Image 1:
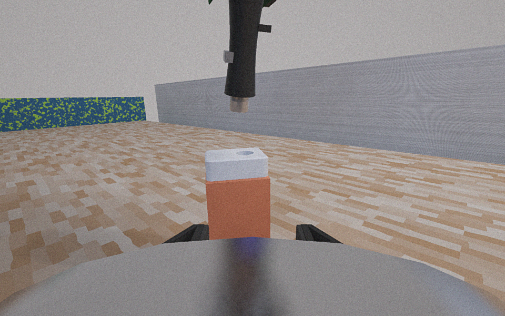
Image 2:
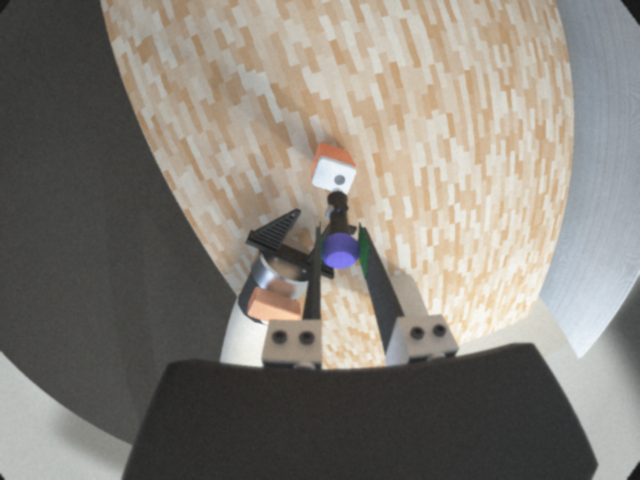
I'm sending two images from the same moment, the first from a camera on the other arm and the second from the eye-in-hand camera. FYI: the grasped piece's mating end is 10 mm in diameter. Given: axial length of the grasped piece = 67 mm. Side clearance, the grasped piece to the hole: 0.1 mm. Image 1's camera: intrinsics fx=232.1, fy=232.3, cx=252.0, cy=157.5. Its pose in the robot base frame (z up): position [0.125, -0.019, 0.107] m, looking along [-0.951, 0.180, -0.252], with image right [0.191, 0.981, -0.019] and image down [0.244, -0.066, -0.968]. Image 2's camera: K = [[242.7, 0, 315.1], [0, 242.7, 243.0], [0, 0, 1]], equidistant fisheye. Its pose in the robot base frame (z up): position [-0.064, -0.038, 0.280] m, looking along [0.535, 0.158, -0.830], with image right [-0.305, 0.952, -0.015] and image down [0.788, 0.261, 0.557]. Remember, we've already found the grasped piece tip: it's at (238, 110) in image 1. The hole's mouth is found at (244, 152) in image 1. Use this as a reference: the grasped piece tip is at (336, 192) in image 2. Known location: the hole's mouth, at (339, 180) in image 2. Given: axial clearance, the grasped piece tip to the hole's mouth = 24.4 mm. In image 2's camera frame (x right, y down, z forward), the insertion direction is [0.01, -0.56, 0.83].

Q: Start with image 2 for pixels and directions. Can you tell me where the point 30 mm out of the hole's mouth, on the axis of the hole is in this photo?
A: (342, 192)

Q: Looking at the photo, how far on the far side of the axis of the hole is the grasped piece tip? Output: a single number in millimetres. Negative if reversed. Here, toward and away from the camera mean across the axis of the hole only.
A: 1

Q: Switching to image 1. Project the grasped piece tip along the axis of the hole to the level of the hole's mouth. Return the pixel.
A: (240, 154)

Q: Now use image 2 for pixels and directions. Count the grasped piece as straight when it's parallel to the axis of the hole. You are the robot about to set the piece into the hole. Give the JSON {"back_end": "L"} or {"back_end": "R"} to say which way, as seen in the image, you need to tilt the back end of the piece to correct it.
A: {"back_end": "R"}

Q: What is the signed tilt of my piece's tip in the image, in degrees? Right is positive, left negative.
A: 4.1°

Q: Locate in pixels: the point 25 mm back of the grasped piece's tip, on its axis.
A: (338, 213)

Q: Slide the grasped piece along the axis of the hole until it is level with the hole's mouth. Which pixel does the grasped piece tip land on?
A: (335, 182)

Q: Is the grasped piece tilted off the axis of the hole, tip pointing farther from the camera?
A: No

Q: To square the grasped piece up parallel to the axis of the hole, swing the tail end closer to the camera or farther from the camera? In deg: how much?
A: 14.2° closer

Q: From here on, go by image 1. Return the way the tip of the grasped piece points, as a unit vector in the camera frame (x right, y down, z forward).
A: [-0.09, 0.88, 0.47]

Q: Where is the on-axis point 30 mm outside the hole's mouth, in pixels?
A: (243, 99)

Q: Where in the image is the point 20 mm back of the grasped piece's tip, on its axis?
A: (241, 70)
